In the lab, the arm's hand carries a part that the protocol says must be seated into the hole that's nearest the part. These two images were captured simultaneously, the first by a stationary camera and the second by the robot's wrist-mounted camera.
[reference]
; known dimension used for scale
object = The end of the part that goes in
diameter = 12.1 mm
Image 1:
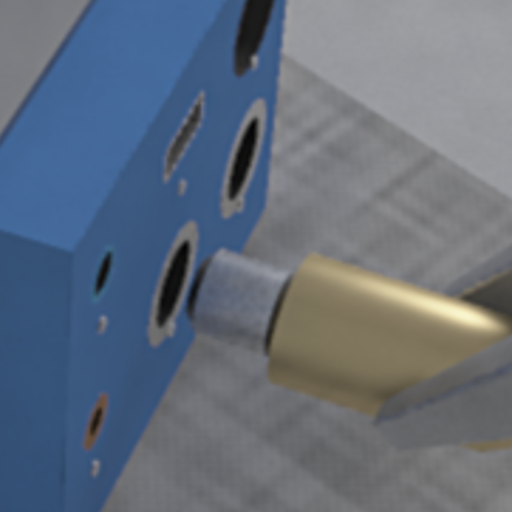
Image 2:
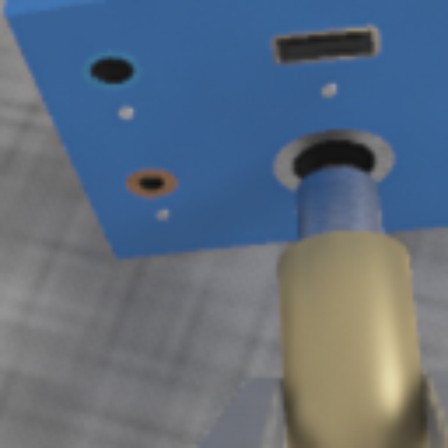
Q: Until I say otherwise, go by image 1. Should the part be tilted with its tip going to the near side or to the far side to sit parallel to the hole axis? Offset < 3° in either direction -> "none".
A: none

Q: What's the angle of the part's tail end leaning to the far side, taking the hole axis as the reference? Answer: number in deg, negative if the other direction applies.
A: -1

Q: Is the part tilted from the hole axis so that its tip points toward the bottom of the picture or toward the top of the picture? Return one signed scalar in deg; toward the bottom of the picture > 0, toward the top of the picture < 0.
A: -1
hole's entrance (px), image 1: [173, 283]
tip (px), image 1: [197, 287]
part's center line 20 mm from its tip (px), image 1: [333, 331]
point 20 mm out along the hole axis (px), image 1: [309, 326]
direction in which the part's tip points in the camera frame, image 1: [-0.94, -0.30, 0.15]
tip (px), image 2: [335, 180]
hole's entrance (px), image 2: [334, 163]
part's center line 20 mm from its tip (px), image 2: [346, 301]
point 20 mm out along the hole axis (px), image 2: [346, 281]
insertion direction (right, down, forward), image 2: [-0.07, -0.93, 0.36]
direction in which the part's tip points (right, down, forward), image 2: [-0.05, -0.93, 0.36]
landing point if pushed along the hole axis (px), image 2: [333, 160]
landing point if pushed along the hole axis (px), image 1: [173, 279]
